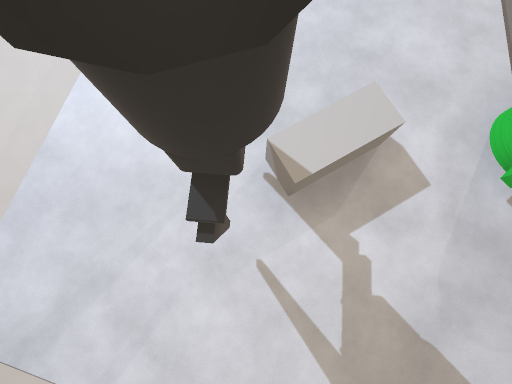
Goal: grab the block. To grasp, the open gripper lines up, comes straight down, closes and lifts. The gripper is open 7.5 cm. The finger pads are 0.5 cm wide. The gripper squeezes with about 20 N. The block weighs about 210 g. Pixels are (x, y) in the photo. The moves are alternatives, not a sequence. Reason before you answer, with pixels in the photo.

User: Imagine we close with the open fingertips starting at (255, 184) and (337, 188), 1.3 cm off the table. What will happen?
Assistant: Way in: clear.
The fingers overlap it by 3.6 cm from their tips.
They meet a corner or a slope.
That's too steep for friction to hold.
Answer: It slips out as the fingers close.

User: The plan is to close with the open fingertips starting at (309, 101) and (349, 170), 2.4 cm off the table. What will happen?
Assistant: Way in: clear.
The fingers overlap it by 2.5 cm from their tips.
Width at the pads: 4.3 cm
Once gripped, the pads press on it about 5° from head-on.
Weight: about 210 g
Center of mass: (329, 141), 0.4 cm horizontally from the middle of where it's gripped
The pads can hold that.
Answer: It's held firmly, and lifts cleanly.

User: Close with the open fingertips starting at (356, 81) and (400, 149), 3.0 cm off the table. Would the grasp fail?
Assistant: Way in: clear.
The fingers overlap it by 1.8 cm from their tips.
Width at the pads: 4.3 cm
Once gripped, the pads press on it head-on.
Weight: about 210 g
Center of mass: (329, 141), 5.1 cm horizontally from the middle of where it's gripped
The pads can hold that.
Answer: No
